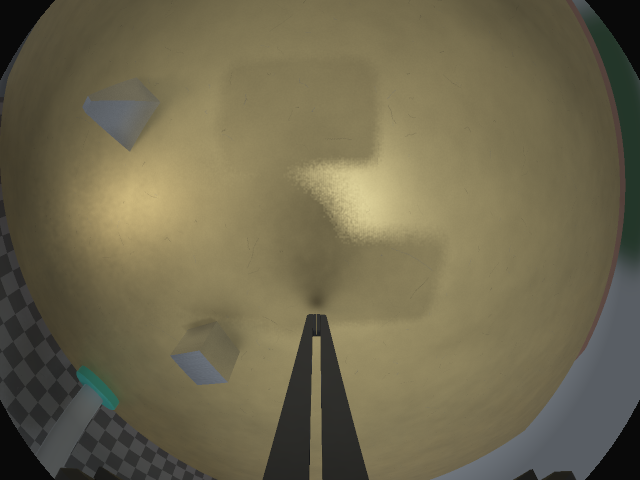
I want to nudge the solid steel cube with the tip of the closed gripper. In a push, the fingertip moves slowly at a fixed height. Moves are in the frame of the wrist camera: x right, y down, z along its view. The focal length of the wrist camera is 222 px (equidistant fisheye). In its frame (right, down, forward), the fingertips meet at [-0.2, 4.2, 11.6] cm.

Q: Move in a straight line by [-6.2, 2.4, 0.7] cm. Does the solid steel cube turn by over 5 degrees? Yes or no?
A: No
